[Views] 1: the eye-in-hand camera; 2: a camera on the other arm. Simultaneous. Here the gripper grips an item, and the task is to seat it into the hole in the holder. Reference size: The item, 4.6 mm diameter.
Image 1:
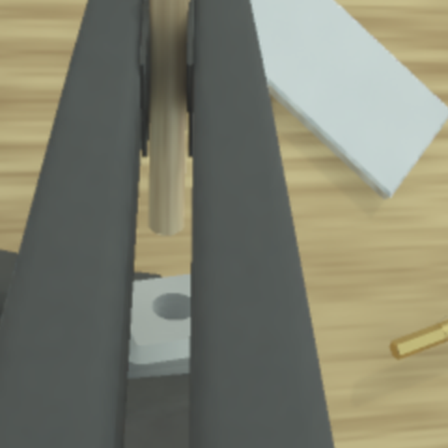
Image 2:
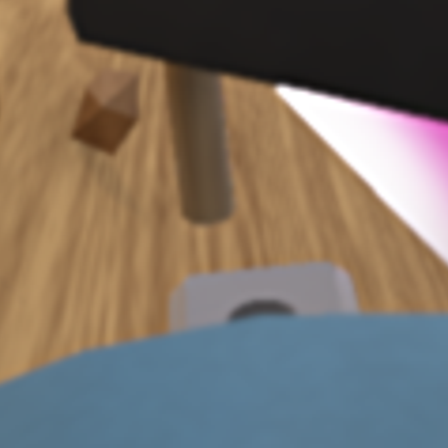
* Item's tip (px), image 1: (166, 228)
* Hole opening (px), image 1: (174, 306)
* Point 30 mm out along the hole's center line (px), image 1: (186, 101)
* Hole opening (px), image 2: (262, 319)
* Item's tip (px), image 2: (208, 215)
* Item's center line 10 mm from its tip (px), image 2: (195, 100)
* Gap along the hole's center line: 10 mm
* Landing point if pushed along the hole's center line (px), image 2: (221, 327)
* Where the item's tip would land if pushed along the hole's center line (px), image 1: (162, 291)
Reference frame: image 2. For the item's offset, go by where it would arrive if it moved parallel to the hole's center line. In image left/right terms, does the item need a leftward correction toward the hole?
No
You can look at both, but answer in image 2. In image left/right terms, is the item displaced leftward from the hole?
Yes
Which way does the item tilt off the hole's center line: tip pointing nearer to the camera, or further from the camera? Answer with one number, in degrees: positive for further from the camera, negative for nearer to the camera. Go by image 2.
2
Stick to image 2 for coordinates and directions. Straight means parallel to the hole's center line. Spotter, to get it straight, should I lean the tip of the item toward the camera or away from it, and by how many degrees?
Toward the camera, 2°
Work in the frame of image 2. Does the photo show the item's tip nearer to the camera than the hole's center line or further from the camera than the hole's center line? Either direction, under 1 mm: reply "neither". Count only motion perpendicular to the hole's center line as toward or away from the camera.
neither
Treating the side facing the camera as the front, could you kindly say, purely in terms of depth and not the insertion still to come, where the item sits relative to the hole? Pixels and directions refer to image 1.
Behind it
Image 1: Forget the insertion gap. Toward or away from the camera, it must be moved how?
Toward the camera
